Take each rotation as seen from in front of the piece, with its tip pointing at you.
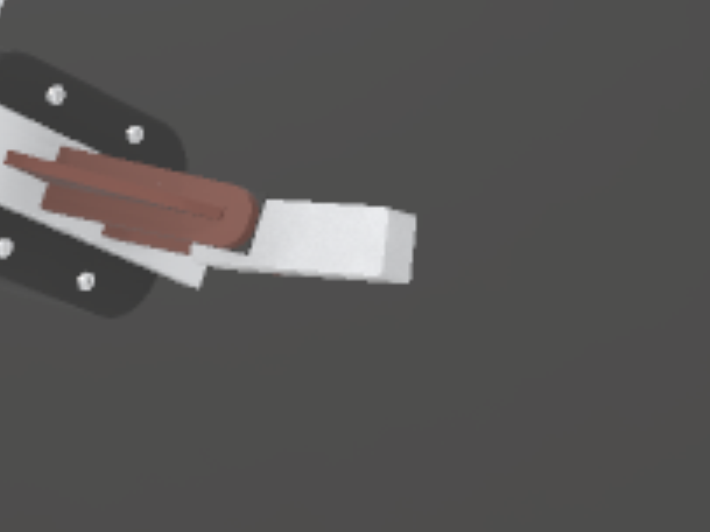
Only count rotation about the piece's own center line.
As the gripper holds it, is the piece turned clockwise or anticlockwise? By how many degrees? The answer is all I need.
8.1 degrees anticlockwise
